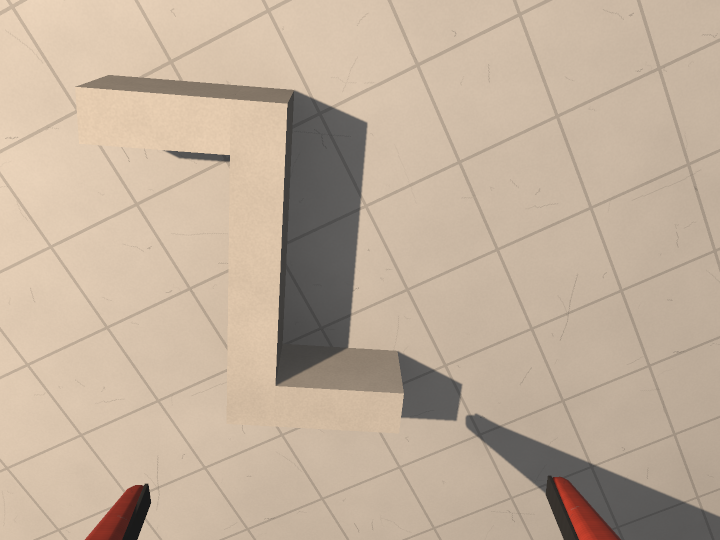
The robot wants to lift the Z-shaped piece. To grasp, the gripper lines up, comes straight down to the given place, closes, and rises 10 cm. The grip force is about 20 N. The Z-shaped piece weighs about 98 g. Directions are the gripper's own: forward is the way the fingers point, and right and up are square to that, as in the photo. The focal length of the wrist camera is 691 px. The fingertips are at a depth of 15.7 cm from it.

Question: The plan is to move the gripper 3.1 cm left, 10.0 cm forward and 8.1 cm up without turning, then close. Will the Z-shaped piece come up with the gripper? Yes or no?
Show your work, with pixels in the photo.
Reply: Open fingertips: (103, 75) and (388, 73)
Their height above the table: 1.5 cm
Way in: a finger hits the Z-shaped piece at (83, 91).
Answer: No

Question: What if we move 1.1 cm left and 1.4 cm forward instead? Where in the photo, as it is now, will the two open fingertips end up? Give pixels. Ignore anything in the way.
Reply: (118, 455) and (485, 448)

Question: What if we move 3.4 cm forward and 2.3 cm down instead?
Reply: (190, 478) and (506, 472)

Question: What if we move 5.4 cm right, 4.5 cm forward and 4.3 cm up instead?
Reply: (381, 242) and (717, 238)

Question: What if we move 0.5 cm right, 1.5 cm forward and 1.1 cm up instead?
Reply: (181, 416) and (554, 409)

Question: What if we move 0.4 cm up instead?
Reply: (147, 477) and (547, 469)
